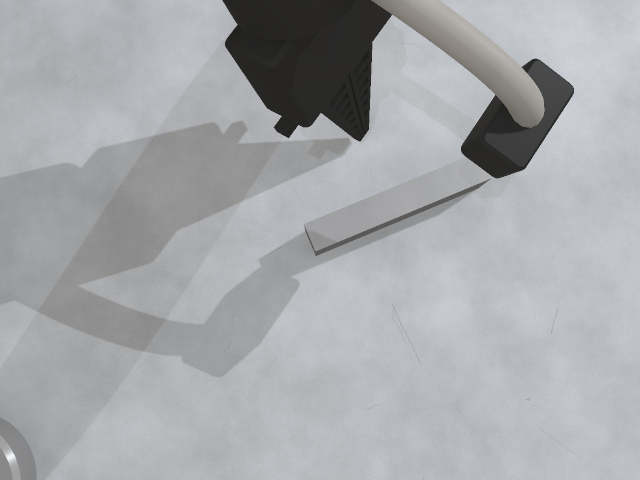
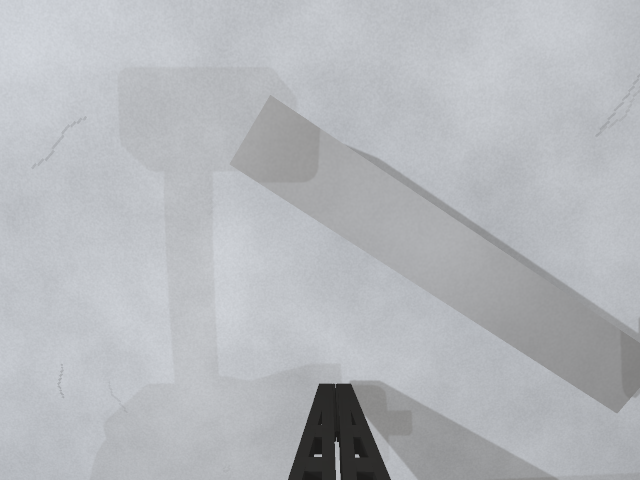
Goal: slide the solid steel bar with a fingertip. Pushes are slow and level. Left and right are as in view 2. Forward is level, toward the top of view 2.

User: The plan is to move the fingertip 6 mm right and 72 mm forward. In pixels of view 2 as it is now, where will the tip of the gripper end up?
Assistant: (358, 166)

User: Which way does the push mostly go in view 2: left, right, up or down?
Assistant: up

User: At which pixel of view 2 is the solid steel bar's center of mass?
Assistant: (437, 254)

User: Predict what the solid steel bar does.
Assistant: It slides, and turns clockwise by about 20° (seen from above).
